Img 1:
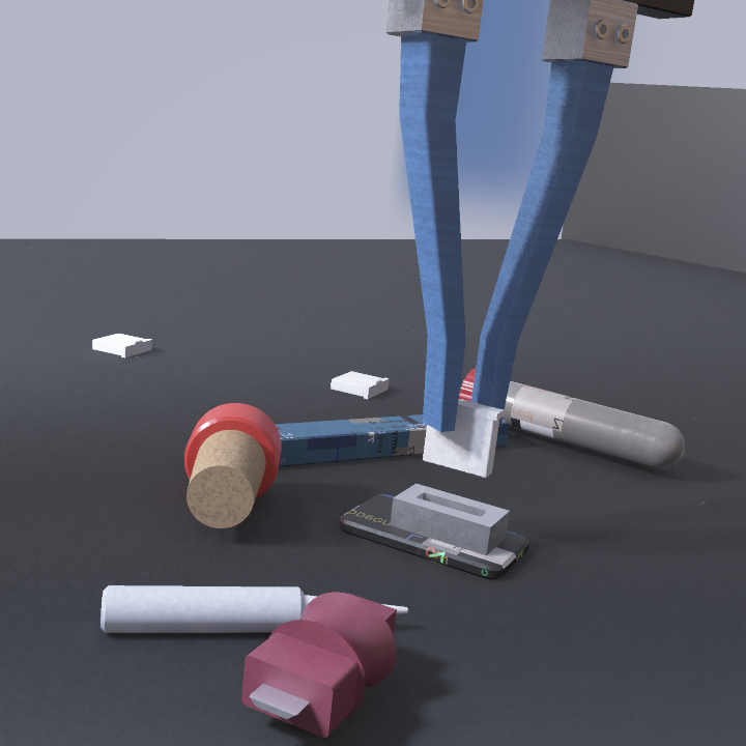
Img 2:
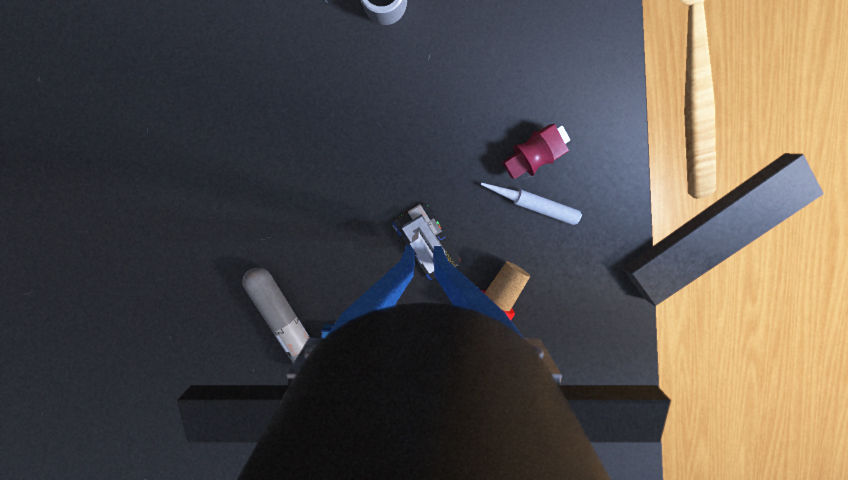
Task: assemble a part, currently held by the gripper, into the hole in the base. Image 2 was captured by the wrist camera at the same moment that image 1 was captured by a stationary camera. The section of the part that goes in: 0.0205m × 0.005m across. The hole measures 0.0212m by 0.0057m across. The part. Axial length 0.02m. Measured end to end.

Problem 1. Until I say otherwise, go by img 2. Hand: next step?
It's lined up and straight, so guide it straight in.
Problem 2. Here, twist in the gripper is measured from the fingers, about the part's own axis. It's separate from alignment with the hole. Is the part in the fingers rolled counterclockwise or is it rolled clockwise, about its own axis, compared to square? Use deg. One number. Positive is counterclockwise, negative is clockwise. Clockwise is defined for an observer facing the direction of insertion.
31.7
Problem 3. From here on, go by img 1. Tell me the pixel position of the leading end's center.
[456, 467]
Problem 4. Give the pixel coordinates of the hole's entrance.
[451, 504]
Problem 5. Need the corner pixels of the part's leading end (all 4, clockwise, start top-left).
[422, 460], [429, 456], [492, 473], [485, 478]
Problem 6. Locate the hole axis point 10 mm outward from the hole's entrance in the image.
[455, 472]
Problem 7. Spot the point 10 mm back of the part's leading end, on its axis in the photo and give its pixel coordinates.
[461, 435]
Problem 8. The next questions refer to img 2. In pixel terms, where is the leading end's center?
[423, 246]
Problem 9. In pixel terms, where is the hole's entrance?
[424, 241]
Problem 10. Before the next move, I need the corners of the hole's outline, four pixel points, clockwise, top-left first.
[412, 230], [419, 226], [435, 252], [428, 256]
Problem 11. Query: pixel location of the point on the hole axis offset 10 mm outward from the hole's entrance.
[424, 245]
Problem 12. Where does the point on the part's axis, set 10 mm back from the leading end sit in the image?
[423, 251]
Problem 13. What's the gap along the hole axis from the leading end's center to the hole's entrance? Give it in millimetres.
11.7 mm
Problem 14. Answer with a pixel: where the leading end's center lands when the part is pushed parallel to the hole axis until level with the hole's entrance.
[423, 241]
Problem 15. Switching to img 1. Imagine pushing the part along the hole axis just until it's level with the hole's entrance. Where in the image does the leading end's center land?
[451, 504]
